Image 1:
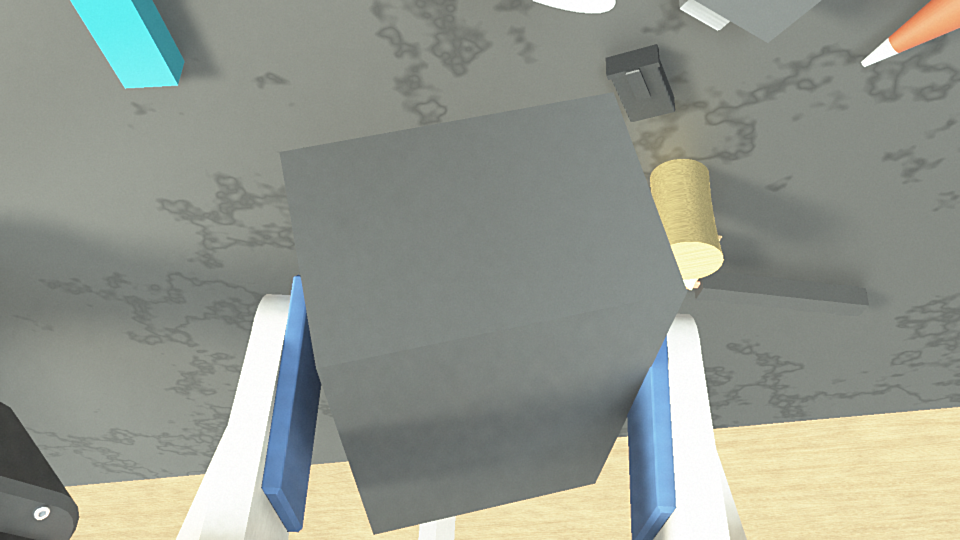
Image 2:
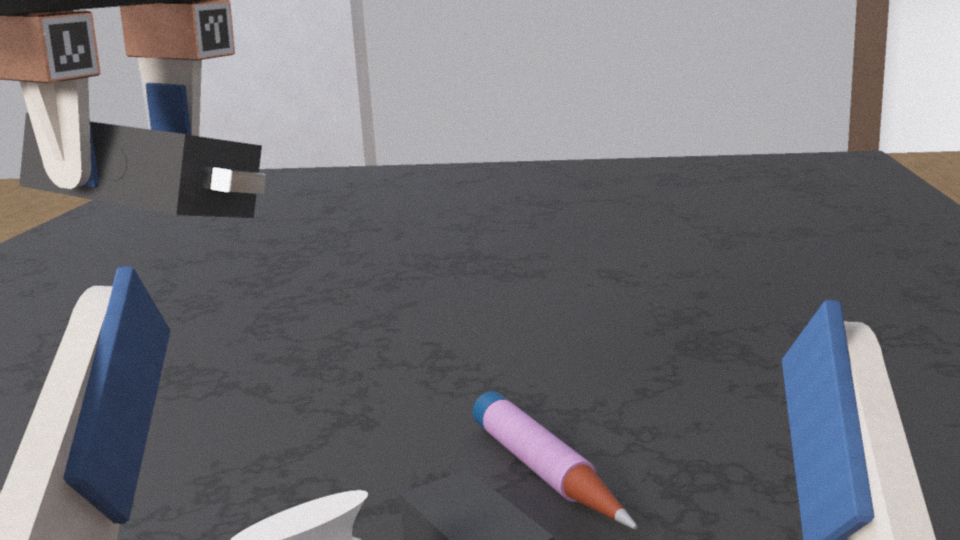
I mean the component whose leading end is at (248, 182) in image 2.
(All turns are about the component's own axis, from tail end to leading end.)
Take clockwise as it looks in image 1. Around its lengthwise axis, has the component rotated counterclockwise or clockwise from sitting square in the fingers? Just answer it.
Counterclockwise

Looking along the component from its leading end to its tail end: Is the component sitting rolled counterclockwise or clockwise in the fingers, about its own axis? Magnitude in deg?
Clockwise, 16°

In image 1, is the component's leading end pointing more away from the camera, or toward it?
Away

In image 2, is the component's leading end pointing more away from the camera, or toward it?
Toward

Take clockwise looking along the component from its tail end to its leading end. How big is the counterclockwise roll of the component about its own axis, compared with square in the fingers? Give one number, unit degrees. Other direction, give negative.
+16
